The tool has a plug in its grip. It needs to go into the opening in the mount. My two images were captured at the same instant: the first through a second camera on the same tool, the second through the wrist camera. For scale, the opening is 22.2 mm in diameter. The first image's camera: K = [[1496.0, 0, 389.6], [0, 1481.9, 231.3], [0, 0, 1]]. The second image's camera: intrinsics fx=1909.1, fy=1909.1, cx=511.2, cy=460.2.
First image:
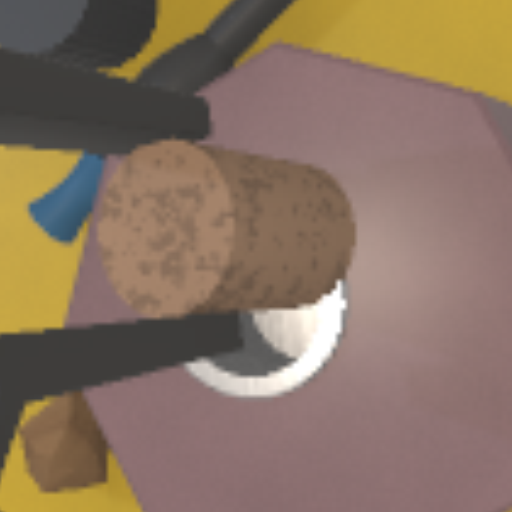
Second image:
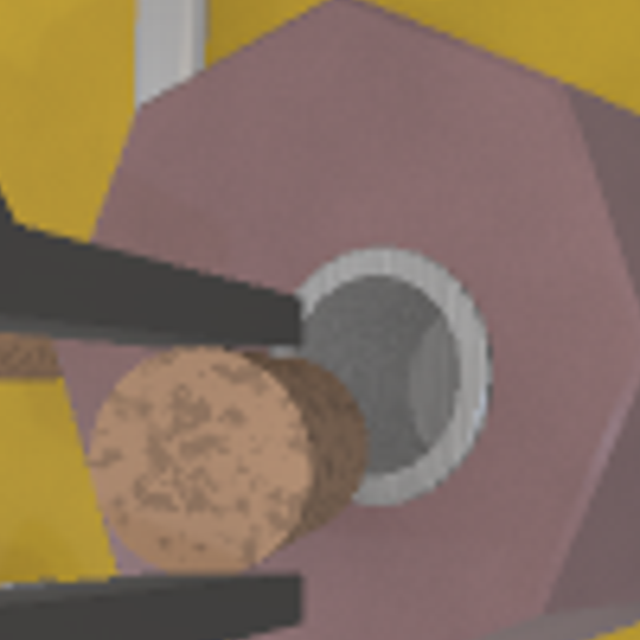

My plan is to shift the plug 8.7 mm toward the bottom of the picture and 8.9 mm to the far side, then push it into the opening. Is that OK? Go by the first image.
Not yet. Tilt the plug's tail end 3° toward the bottom of the picture and 18° to the near side, pivoting on its leading end. Then make that move, and guide it straight in.
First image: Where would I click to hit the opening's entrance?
(250, 299)
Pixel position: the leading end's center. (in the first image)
(296, 235)
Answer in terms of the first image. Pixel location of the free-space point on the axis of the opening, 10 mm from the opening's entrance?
(222, 303)
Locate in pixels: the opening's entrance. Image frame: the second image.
(372, 375)
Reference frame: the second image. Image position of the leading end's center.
(280, 445)
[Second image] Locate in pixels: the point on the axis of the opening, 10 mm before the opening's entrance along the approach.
(322, 370)
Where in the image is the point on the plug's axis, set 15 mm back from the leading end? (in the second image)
(237, 454)
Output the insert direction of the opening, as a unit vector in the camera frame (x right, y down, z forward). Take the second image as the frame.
[0.46, 0.01, 0.89]
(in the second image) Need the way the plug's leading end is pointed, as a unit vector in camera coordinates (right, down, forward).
[0.18, -0.07, 0.98]
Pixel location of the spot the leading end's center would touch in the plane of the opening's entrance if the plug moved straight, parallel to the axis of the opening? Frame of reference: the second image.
(298, 446)
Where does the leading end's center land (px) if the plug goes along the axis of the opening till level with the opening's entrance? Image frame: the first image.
(305, 235)
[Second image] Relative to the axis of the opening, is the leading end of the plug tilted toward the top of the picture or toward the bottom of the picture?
Up
